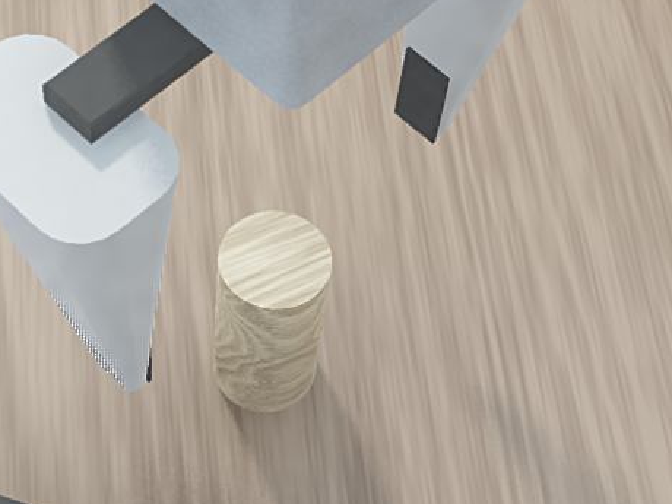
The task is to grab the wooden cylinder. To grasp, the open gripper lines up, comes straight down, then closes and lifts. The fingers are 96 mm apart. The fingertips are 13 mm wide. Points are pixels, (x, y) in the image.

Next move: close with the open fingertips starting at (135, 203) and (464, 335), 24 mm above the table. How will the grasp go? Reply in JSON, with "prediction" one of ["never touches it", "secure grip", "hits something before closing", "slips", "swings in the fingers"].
{"prediction": "slips"}
